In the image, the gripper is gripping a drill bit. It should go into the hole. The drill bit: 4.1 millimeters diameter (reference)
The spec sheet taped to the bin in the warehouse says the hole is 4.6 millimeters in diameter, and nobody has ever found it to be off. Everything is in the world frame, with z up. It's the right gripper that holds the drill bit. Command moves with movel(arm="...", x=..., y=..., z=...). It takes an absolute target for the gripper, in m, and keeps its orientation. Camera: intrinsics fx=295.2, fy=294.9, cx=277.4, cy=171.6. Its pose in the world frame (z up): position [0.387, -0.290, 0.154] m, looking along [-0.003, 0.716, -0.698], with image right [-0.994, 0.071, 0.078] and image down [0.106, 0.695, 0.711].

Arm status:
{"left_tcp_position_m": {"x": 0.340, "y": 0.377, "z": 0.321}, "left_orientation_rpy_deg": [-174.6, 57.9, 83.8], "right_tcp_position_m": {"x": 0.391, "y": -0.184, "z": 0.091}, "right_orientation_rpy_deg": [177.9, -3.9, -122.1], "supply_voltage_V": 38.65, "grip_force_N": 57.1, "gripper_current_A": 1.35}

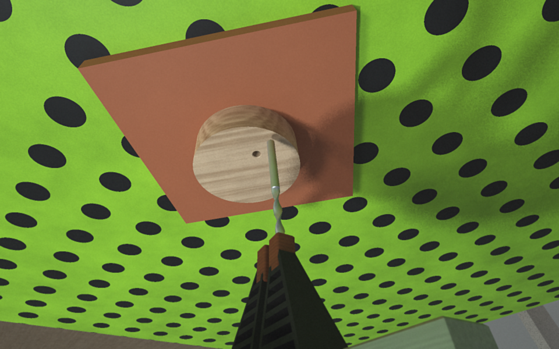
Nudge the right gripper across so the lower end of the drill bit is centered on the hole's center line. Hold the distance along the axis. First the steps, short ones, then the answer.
Now at {"x": 0.391, "y": -0.184, "z": 0.091}
Move by {"x": 0.009, "y": 0.013, "z": 0.000}
x: 0.391 + 0.009 = 0.400
y: -0.184 + 0.013 = -0.171
z: 0.091 + 0.000 = 0.091
Answer: movel(arm="right", x=0.400, y=-0.171, z=0.091)
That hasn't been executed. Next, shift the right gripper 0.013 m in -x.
movel(arm="right", x=0.378, y=-0.184, z=0.091)
